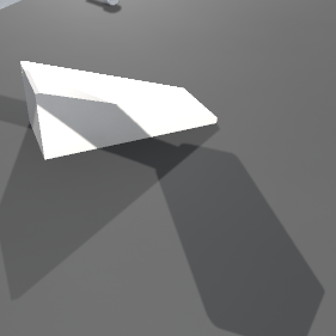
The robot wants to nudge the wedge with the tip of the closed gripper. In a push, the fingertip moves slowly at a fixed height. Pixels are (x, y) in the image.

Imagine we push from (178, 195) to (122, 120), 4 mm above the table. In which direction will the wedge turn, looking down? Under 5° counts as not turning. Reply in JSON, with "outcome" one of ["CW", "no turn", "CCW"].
{"outcome": "CCW"}
